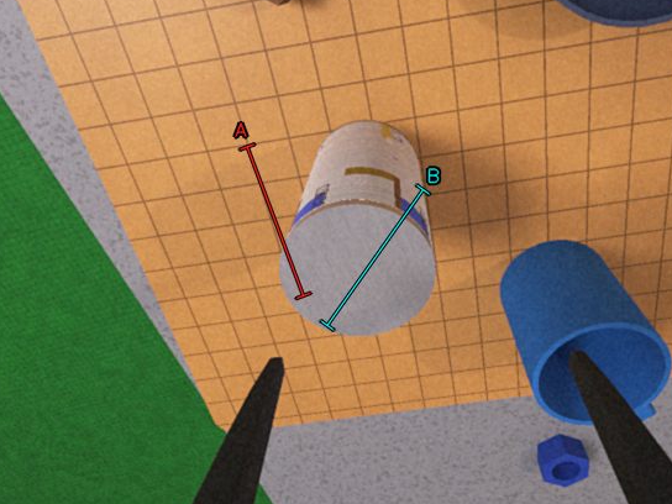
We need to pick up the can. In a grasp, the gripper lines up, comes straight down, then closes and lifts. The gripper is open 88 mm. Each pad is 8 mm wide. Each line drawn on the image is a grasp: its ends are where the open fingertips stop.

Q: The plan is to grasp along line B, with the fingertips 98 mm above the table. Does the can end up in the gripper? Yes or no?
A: Yes
